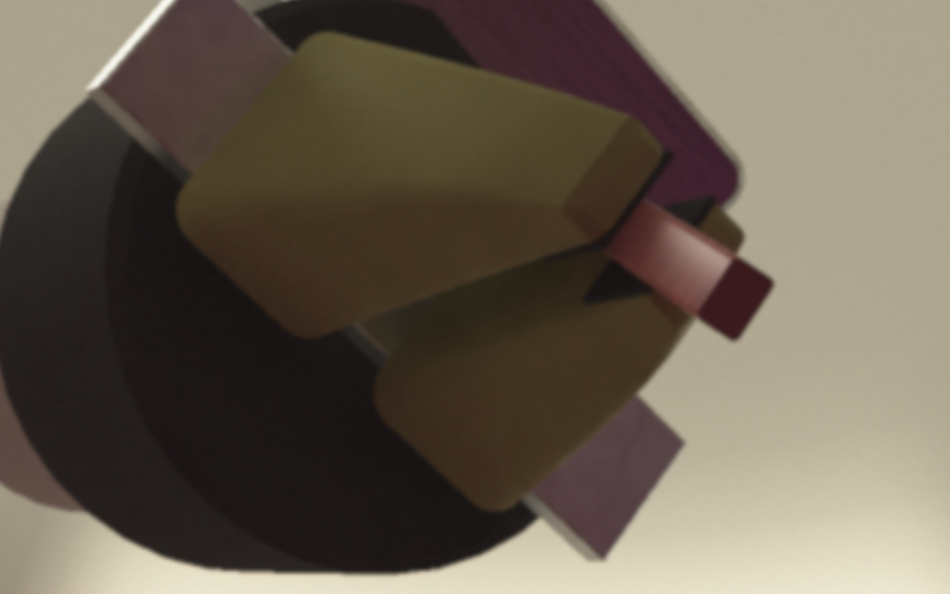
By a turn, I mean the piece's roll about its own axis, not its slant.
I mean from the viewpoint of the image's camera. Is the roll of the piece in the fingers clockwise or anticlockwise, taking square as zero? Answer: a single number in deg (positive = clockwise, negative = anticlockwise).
-12
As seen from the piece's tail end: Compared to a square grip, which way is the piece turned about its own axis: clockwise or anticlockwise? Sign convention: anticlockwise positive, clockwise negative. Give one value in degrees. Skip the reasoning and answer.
-12
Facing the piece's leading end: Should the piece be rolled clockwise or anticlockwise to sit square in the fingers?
Clockwise
